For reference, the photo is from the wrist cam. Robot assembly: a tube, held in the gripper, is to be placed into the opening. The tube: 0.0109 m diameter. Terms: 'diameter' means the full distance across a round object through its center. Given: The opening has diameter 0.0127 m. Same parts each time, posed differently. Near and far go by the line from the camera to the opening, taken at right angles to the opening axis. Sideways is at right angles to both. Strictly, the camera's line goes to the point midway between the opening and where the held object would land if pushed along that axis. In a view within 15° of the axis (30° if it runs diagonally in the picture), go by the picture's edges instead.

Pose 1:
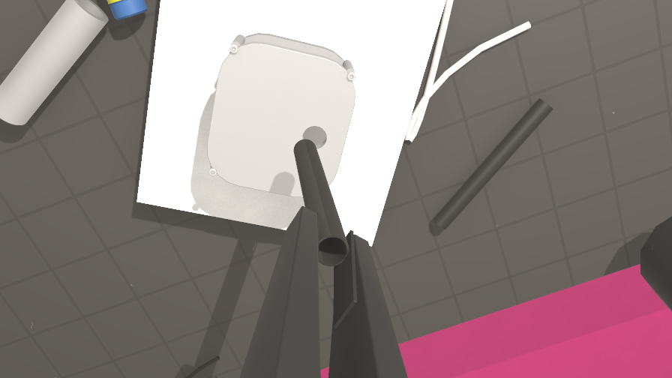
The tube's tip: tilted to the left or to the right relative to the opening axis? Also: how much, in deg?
left, 5°

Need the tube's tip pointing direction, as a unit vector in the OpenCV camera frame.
[-0.14, -0.37, 0.92]

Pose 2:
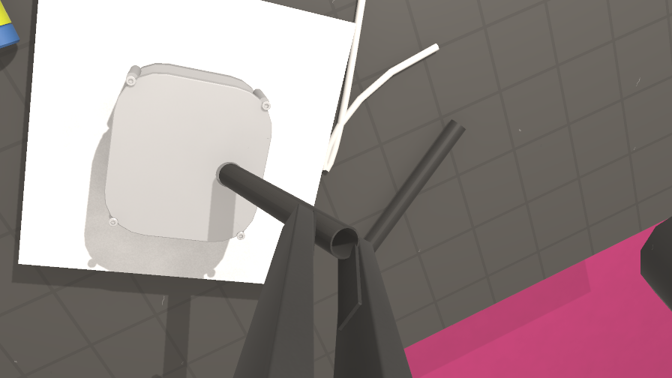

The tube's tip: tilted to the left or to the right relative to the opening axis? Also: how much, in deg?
left, 16°

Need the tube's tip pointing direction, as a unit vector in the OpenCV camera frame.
[-0.51, -0.23, 0.83]

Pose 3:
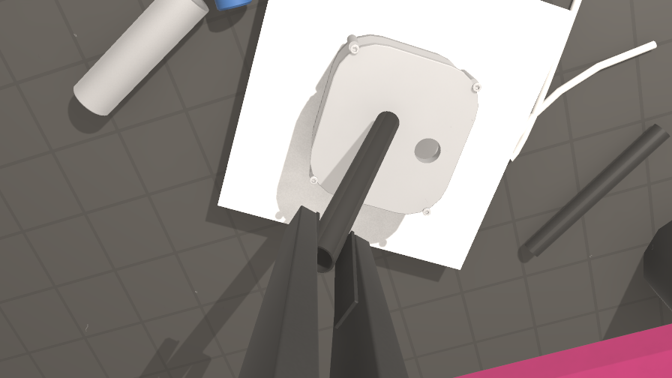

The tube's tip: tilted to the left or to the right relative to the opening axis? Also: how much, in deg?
right, 20°

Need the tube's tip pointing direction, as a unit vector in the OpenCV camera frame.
[0.29, -0.52, 0.80]
